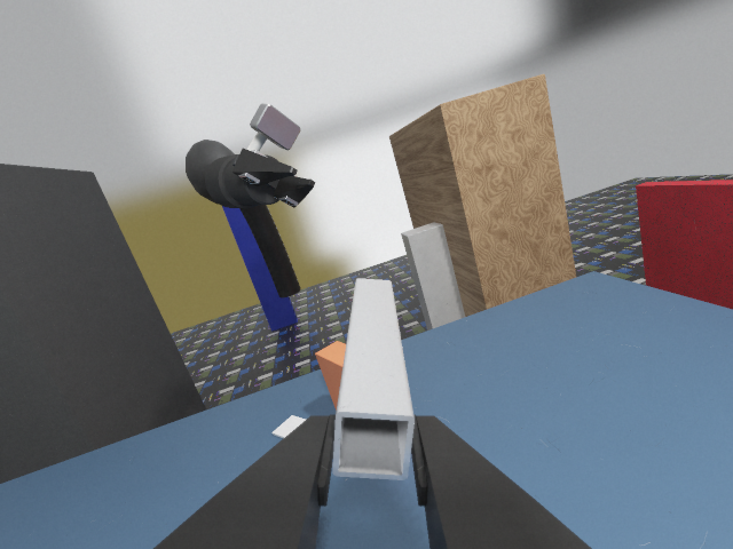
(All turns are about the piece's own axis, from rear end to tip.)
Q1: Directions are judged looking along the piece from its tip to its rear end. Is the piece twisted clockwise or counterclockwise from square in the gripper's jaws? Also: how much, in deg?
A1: counterclockwise, 4°
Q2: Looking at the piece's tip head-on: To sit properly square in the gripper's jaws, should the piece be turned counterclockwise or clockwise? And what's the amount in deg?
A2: clockwise, 4°
